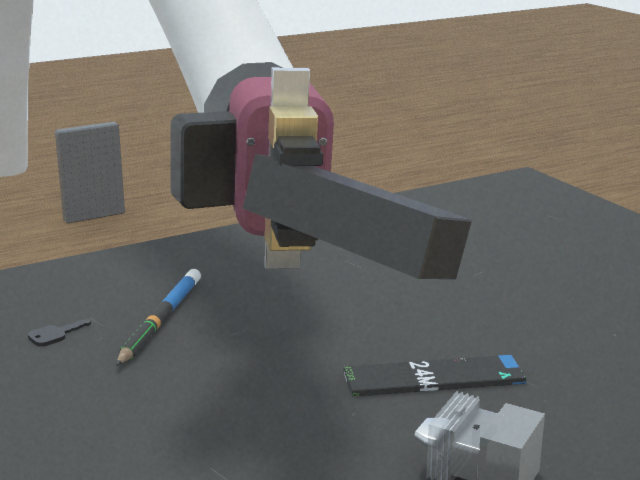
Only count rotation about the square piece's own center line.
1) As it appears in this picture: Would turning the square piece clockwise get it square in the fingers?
no

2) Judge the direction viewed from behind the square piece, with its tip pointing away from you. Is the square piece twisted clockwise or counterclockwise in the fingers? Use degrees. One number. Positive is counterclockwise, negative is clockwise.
+15

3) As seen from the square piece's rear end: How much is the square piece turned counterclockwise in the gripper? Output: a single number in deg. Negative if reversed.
+15

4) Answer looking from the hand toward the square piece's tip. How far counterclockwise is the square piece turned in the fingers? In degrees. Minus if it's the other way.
+15
